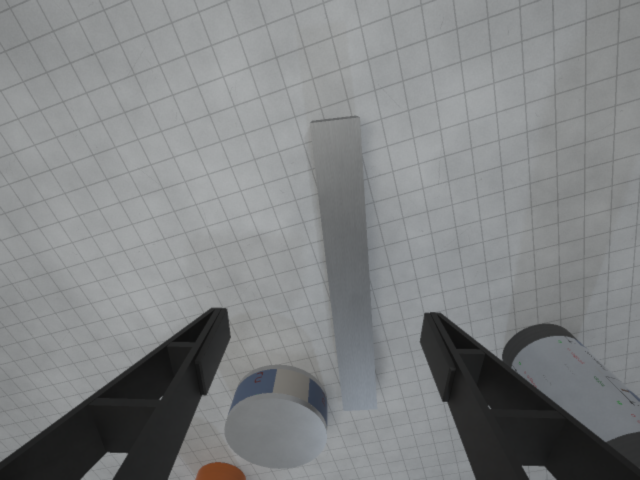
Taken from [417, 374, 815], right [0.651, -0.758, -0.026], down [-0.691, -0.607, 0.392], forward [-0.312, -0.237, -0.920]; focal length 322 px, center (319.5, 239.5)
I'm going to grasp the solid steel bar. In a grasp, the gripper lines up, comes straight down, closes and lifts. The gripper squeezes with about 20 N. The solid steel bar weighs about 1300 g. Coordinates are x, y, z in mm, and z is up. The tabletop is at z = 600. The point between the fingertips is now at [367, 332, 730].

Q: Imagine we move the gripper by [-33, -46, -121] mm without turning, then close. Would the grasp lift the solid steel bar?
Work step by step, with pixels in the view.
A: Open fingertips: [301, 281] and [386, 283]
Their height above the table: 10 mm
Way in: clear.
The fingers overlap it by 18 mm from their tips.
Width at the pads: 29 mm
Once gripped, the pads press on it about 5° from head-on.
Weight: about 1300 g
Center of mass: [348, 283], 1 mm horizontally from the middle of where it's gripped
The pads can hold that.
Answer: Yes.

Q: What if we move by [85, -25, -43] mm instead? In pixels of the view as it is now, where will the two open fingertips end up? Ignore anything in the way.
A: [438, 152] and [602, 154]

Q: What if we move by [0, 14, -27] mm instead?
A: [218, 259] and [377, 262]

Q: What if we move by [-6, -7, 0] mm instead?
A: [237, 345] and [422, 349]

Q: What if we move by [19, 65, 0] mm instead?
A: [64, 142] and [303, 145]

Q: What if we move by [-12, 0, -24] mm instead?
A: [229, 303] and [383, 306]

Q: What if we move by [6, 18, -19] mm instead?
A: [211, 251] and [383, 254]

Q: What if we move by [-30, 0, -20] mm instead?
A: [202, 336] and [353, 340]

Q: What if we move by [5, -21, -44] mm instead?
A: [300, 280] and [434, 283]
